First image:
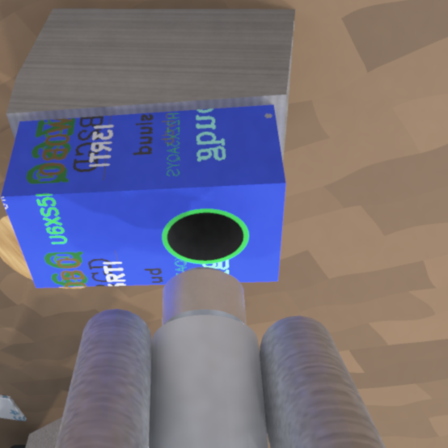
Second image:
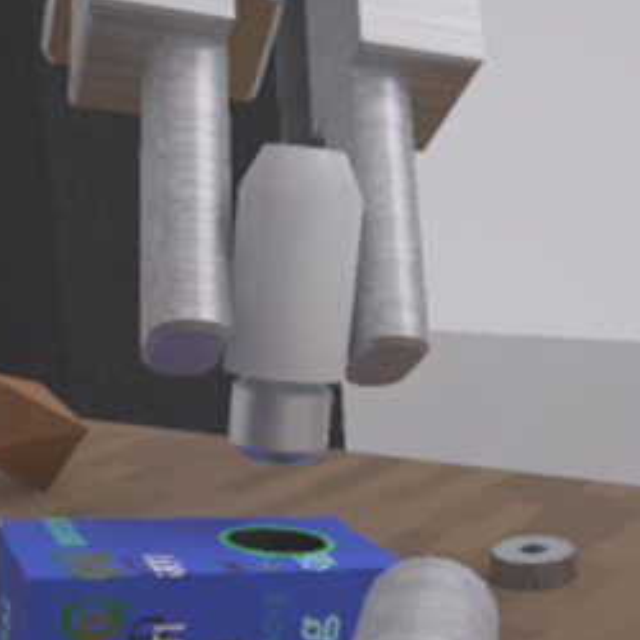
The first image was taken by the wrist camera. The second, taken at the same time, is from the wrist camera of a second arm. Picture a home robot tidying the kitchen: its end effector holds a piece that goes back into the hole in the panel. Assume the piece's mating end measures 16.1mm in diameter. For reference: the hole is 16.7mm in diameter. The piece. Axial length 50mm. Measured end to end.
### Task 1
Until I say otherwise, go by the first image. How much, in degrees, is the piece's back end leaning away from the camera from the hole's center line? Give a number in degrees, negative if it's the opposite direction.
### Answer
0

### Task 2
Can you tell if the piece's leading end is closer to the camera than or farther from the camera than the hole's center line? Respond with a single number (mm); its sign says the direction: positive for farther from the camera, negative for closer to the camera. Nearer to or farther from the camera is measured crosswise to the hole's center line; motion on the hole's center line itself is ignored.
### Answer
-2.0

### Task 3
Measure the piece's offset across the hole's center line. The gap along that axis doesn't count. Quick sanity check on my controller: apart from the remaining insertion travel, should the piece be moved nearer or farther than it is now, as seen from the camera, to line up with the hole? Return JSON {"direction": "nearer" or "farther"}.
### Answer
{"direction": "farther"}

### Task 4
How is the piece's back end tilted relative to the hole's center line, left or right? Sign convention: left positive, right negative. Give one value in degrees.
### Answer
0
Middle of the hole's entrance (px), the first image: (205, 237)
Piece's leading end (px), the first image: (202, 283)
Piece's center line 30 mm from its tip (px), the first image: (207, 425)
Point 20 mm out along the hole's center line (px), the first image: (207, 314)
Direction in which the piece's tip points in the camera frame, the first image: [0.07, -0.75, 0.66]
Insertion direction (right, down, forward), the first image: [0.07, -0.75, 0.66]
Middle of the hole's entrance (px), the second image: (277, 540)
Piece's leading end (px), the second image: (276, 456)
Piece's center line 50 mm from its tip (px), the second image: (305, 152)
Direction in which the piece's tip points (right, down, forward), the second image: [-0.11, 0.99, 0.11]
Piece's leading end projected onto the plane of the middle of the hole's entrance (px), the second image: (268, 537)
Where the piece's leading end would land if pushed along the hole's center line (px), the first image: (201, 231)
